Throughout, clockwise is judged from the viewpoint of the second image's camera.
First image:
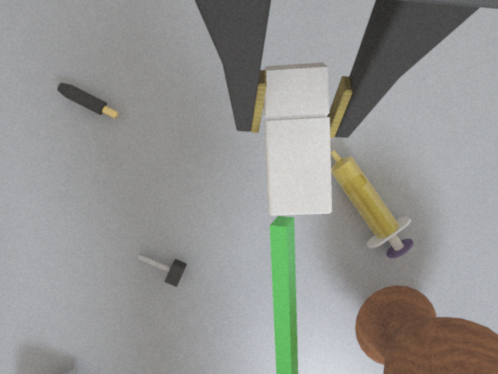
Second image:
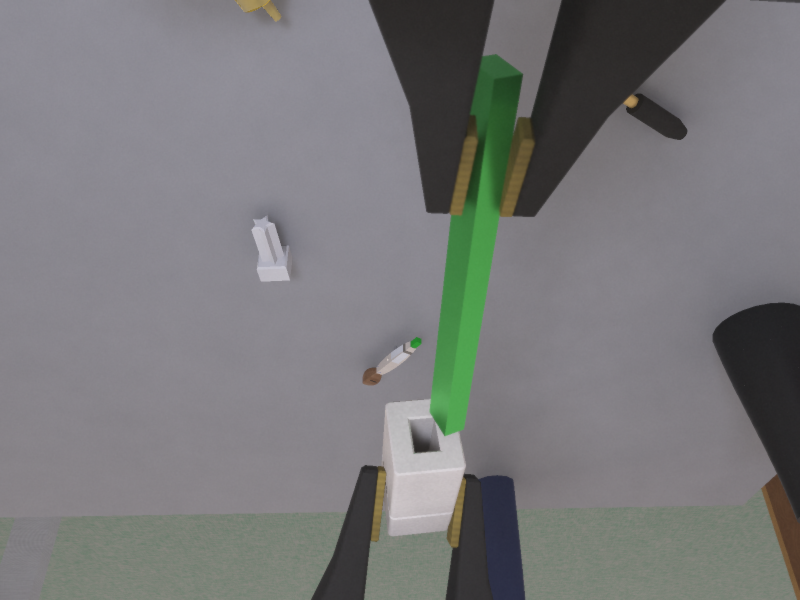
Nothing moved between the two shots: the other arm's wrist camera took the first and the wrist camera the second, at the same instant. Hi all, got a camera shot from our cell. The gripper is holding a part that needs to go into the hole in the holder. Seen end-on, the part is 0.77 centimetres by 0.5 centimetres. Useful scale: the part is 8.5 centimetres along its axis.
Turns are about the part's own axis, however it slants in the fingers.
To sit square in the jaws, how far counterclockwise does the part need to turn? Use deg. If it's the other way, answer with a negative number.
-24
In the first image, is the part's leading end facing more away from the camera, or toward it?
Toward
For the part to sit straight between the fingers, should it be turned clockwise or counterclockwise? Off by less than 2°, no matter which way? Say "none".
Clockwise
